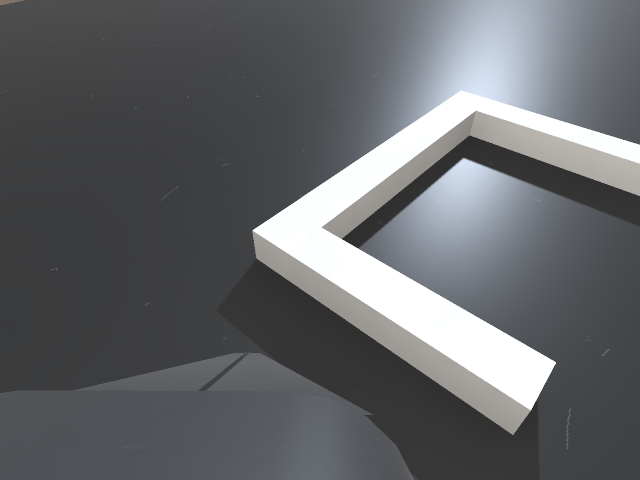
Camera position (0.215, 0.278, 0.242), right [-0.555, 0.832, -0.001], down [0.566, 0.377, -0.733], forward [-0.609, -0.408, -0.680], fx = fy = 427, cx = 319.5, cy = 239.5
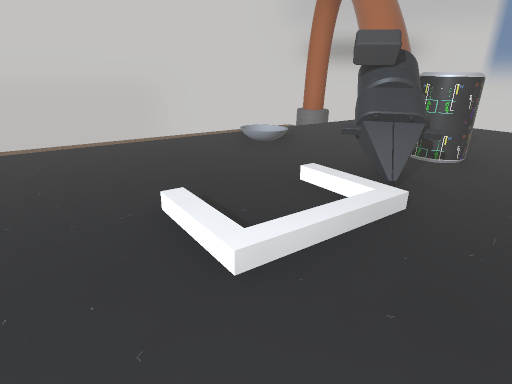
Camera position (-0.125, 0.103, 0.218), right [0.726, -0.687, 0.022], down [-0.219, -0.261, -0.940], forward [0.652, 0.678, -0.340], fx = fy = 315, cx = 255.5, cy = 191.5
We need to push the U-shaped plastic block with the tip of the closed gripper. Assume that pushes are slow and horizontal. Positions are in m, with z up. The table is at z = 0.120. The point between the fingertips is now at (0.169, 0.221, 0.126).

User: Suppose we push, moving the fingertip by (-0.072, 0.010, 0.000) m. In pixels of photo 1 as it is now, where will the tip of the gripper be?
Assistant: (385, 241)

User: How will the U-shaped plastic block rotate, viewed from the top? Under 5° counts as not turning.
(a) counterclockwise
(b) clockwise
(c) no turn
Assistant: c

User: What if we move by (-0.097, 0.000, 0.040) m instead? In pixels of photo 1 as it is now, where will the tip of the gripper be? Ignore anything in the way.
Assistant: (403, 115)
